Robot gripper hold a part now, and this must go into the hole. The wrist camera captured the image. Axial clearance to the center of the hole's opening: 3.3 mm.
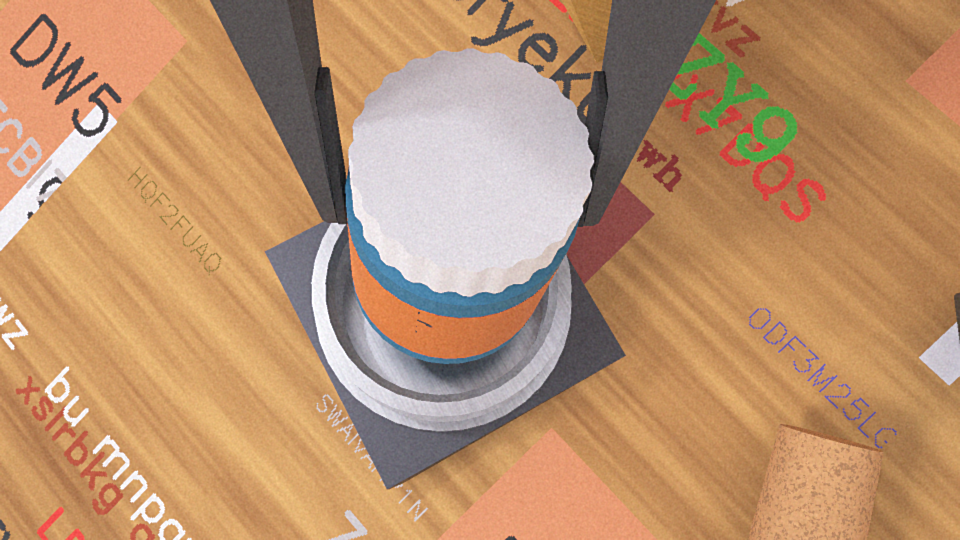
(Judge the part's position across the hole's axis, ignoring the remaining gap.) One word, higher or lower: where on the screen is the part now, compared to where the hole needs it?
higher
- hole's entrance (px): (441, 285)
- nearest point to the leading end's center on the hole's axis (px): (441, 281)
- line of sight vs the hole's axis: 12 degrees
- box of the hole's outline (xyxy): [333, 183, 548, 393]
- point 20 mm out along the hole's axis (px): (439, 263)
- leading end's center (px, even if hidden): (446, 274)
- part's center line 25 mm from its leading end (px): (456, 231)
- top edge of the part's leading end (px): (446, 198)
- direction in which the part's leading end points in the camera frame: [-0.10, 0.32, 0.94]
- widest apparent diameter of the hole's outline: 216 px
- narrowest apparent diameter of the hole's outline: 209 px
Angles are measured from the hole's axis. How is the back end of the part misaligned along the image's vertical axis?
Tilted up
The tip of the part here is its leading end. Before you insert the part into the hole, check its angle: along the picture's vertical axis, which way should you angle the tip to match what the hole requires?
Up
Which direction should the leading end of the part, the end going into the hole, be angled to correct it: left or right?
right
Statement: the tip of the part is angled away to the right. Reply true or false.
false
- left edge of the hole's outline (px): (333, 284)
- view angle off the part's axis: 19 degrees
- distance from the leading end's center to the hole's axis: 1.9 mm
